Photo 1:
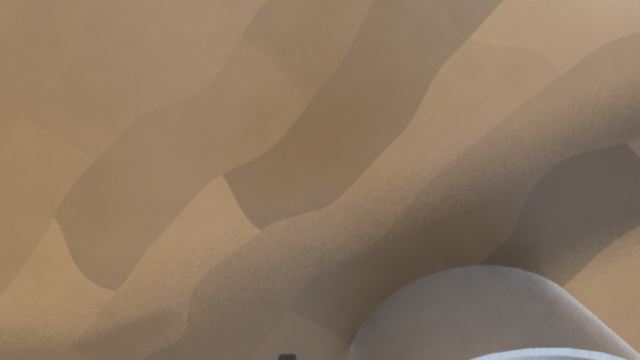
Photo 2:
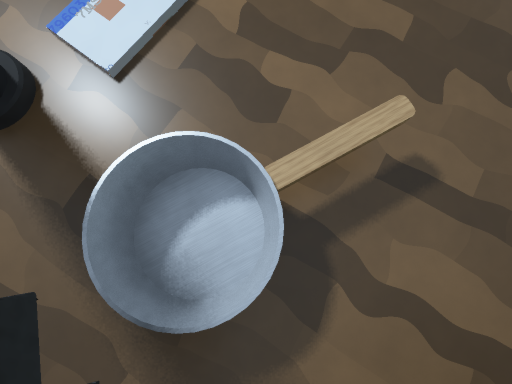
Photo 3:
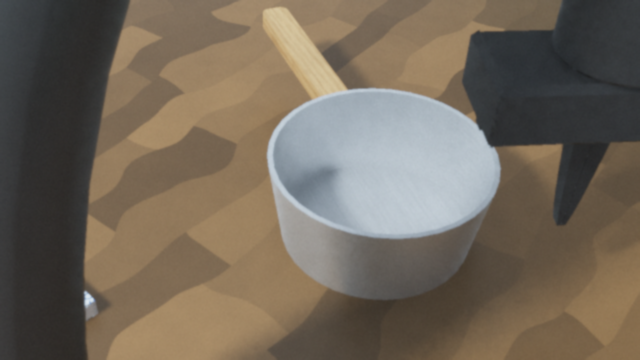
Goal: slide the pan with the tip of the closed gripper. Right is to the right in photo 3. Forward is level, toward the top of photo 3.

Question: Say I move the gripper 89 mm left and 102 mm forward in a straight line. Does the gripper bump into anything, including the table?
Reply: No
